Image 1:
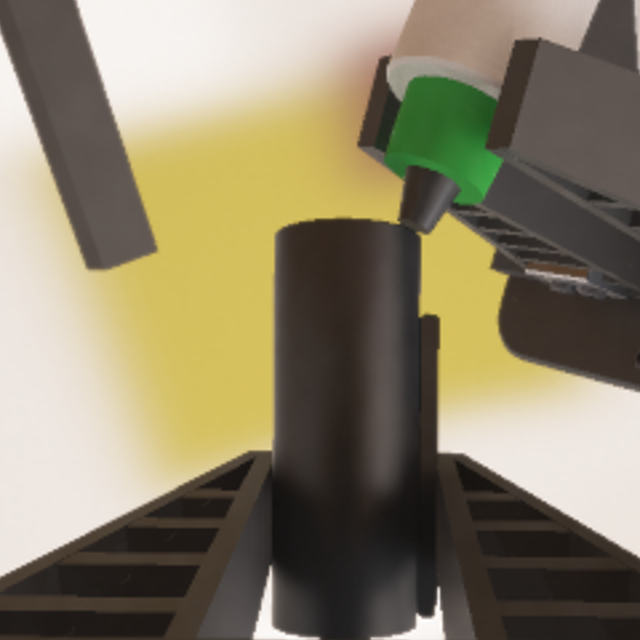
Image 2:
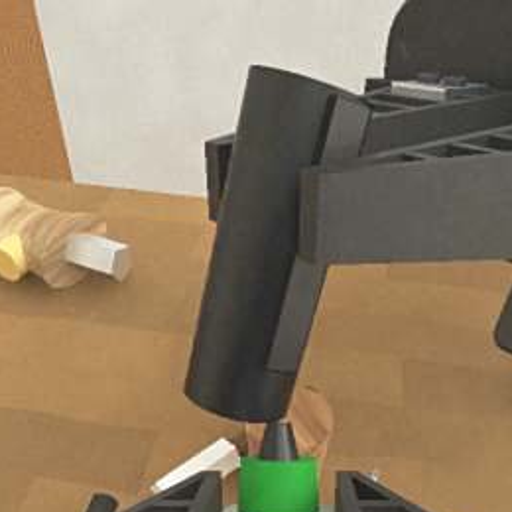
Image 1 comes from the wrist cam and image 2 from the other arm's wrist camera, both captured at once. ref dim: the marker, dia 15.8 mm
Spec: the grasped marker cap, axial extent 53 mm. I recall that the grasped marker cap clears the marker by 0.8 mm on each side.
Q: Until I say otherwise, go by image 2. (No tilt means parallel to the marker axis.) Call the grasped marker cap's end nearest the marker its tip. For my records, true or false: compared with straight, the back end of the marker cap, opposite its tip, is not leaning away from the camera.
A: True

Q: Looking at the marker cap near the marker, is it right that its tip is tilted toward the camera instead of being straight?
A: No

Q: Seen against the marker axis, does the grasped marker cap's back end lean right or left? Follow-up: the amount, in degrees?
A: right, 13.9°

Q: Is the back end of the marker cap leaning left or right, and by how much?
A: Right, 13.9°

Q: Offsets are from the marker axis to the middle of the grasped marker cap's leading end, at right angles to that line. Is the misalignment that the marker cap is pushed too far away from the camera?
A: Yes

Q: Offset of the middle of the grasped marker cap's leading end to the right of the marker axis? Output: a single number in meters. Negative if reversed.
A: -0.008

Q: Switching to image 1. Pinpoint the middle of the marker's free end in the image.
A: (414,226)

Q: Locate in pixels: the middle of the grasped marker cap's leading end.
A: (347,236)

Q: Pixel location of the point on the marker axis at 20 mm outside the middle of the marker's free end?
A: (356,365)

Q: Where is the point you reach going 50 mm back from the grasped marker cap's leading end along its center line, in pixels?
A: (344,598)

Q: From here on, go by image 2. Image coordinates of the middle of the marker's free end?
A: (278,423)

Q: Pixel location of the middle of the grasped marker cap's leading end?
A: (235,401)

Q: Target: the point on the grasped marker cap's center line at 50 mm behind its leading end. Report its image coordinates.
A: (306,112)

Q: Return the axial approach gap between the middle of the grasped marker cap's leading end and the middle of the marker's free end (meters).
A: 0.004 m

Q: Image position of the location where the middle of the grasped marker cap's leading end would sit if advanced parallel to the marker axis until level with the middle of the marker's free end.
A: (235,421)

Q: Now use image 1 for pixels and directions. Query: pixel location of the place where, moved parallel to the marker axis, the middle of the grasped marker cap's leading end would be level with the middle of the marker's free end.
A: (358,211)
